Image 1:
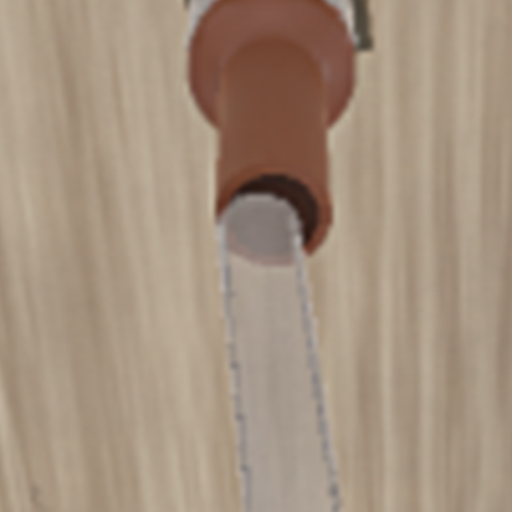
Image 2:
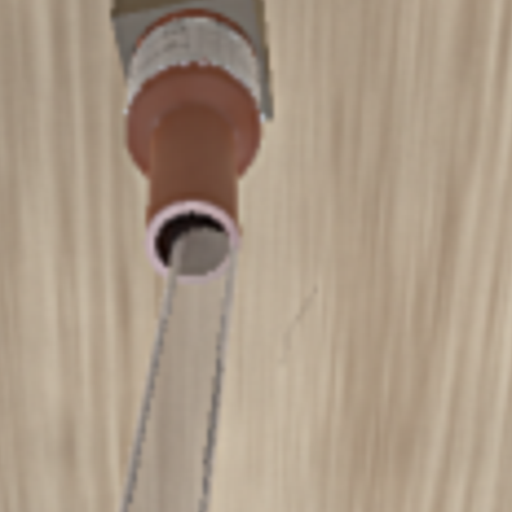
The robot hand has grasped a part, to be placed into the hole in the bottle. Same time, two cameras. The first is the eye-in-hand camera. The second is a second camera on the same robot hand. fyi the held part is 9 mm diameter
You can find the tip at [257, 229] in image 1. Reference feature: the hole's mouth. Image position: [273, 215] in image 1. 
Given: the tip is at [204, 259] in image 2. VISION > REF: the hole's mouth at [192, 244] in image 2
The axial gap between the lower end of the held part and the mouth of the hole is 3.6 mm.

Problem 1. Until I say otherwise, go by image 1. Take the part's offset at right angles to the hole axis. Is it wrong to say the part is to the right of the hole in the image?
Yes

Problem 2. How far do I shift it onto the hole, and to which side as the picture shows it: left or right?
1.7 mm to the right

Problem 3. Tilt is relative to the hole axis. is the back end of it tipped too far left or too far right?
right

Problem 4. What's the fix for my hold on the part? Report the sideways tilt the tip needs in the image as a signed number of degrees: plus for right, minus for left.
4°

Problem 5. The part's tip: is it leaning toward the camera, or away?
toward

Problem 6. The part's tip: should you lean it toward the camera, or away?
away

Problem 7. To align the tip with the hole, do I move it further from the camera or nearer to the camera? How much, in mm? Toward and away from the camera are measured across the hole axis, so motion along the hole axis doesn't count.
Further, 0.3 mm
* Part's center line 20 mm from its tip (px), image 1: [272, 345]
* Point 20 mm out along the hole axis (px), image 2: [191, 321]
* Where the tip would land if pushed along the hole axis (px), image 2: [204, 246]
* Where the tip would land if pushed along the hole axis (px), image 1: [257, 213]

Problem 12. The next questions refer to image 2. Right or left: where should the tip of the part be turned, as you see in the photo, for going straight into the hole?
left

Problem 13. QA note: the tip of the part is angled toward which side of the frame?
Right
